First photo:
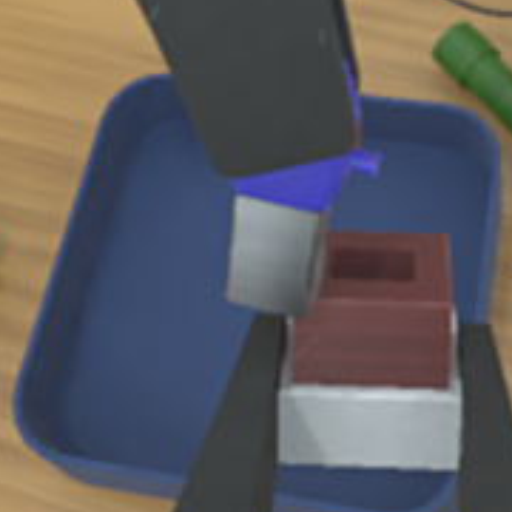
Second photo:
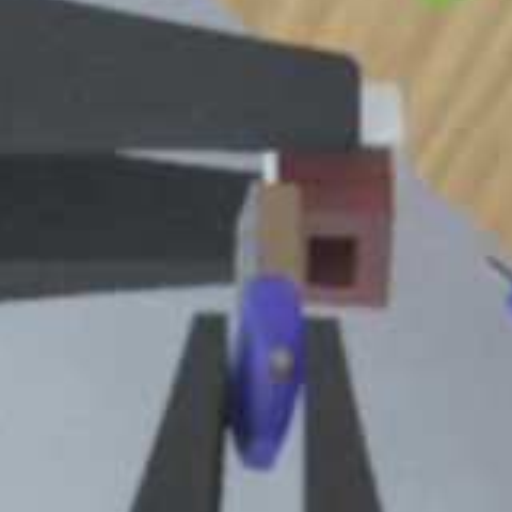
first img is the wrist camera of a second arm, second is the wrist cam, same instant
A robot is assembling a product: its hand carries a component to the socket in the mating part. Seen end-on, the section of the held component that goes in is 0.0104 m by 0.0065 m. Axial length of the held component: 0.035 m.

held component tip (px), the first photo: [273, 296]
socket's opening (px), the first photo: [373, 264]
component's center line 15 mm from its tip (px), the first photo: [284, 190]
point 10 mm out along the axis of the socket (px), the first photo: [374, 196]
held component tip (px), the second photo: [269, 204]
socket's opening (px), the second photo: [332, 262]
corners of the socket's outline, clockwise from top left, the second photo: [307, 235], [359, 237], [356, 288], [306, 286]
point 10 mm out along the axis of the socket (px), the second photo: [332, 323]
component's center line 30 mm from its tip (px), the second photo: [263, 416]
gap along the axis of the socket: 0.07 cm
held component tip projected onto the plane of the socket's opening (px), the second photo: [269, 200]
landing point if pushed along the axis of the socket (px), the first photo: [273, 301]
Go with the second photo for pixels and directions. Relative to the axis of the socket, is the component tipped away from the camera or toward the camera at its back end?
away
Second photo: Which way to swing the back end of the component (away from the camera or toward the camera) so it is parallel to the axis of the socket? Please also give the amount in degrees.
toward, 5°
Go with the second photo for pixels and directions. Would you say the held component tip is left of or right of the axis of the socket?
left
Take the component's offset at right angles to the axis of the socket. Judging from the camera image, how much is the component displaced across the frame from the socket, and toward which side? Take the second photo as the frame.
8.7 mm toward the left
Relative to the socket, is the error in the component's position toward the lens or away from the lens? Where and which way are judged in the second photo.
Toward the lens
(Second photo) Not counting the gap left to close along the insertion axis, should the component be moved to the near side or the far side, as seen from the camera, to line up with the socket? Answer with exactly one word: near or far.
far
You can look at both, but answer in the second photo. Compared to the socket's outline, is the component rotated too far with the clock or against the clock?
with
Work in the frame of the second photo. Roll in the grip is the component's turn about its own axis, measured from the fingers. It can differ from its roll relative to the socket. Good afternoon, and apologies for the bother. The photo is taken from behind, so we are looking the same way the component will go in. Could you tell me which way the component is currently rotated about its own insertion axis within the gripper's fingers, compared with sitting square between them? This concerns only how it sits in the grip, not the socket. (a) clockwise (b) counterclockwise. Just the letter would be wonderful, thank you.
a
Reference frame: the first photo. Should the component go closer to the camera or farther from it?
Farther
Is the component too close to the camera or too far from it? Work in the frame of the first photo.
Too close
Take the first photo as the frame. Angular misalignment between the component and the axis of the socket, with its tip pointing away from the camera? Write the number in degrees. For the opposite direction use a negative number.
0
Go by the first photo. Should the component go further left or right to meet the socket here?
right
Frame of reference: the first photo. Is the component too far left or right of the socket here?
left
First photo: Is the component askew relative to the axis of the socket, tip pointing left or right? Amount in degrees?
left, 5°
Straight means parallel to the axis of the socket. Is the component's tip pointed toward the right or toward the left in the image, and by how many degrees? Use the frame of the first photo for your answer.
Toward the left, 5°
